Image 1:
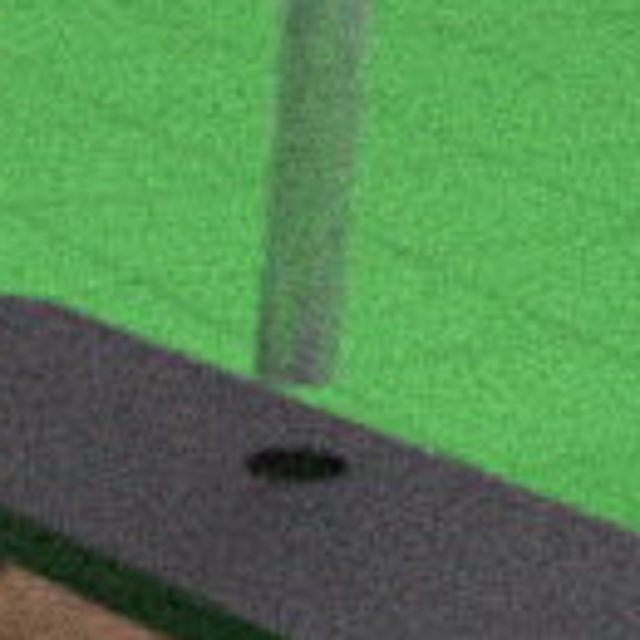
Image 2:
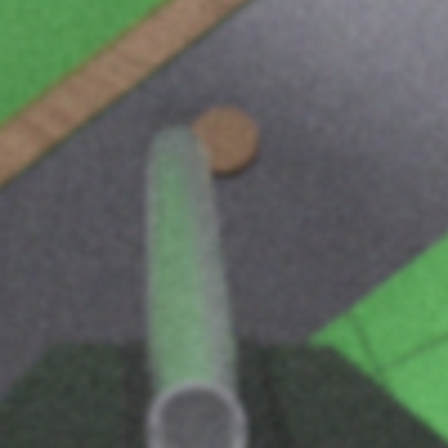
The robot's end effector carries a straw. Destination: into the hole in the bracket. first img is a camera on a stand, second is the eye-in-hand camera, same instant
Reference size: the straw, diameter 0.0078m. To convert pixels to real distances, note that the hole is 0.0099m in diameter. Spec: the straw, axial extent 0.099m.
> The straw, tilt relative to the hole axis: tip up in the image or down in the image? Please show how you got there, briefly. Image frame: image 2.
Tip at (178,155)
50 mm back along its center line: (184,259)
If it were straight, that would be at (189,271)
The difference has a component of 12.7 px up in the image
At about 9.35 px/mm, that's 12.7 / 9.35 = 1.4 mm
Its tail end leans asin(1.4 / 50) = 2° that way, so its tip points down in the image
So: down

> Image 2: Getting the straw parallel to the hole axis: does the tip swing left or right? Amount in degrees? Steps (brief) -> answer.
Tip at (178,155)
50 mm back along its center line: (184,259)
If it were straight, that would be at (189,271)
The difference has a component of 5.1 px left
At about 9.32 px/mm, that's 5.1 / 9.32 = 0.5 mm
Its tail end leans asin(0.5 / 50) = 1° that way, so its tip points right
So: 1° left
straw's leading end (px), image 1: (294,376)
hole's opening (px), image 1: (297,464)
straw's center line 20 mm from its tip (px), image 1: (310,162)
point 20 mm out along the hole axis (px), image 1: (307,251)
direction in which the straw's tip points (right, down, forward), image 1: [-0.07, 0.92, 0.38]
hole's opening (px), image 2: (224,143)
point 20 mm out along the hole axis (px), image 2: (232,182)
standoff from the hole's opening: 6.4 mm
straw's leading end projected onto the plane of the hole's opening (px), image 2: (176,144)
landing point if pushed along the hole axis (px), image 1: (291,441)
